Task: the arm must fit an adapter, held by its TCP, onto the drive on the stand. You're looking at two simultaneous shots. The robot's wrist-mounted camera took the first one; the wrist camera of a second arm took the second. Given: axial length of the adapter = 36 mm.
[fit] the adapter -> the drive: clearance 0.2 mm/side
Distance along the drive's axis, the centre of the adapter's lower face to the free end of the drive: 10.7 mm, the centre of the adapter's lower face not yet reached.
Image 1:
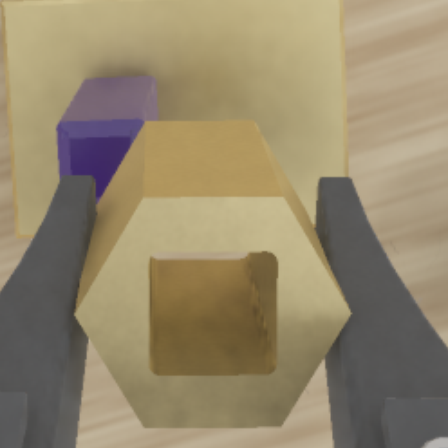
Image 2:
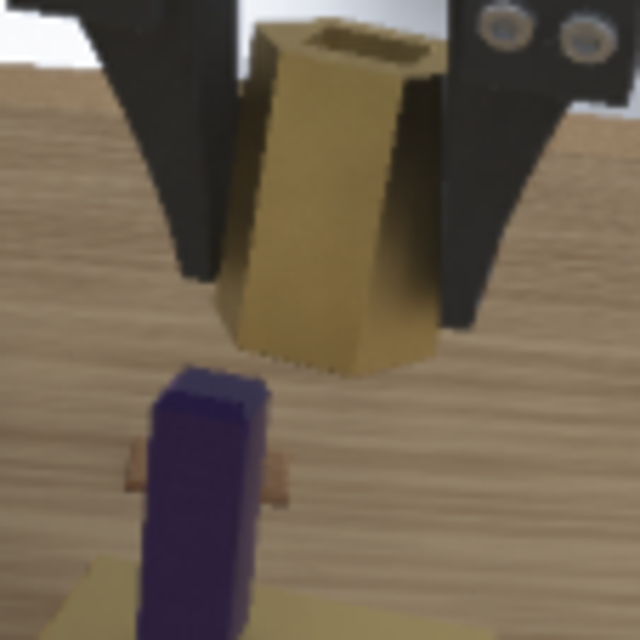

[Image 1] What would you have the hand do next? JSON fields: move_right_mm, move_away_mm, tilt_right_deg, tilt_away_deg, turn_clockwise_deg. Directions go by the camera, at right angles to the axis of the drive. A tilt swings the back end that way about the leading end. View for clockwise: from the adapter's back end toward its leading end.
{"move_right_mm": -14.3, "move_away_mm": -0.3, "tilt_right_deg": -3, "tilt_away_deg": 1, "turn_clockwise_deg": -3}
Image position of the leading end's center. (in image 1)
(199, 211)
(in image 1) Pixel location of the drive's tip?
(101, 167)
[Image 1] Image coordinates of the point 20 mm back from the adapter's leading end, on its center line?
(206, 262)
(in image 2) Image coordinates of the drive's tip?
(213, 383)
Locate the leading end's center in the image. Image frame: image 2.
(322, 331)
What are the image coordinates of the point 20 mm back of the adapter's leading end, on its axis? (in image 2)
(347, 174)
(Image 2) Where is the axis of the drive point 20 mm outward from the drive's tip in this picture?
(226, 231)
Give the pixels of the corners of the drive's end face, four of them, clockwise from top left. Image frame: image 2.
(185, 362), (263, 376), (242, 405), (161, 390)
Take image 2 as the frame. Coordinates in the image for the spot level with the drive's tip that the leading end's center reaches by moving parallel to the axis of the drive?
(313, 413)
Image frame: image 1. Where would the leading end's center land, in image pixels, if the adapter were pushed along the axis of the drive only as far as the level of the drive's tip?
(200, 188)
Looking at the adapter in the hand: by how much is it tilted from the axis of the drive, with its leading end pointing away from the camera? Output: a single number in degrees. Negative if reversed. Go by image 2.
1
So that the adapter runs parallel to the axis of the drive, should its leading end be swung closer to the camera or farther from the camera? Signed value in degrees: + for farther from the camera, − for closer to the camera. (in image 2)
-1
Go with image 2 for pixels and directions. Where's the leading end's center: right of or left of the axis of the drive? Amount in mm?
12.7 mm right
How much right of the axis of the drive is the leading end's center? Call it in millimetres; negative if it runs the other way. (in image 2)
12.7
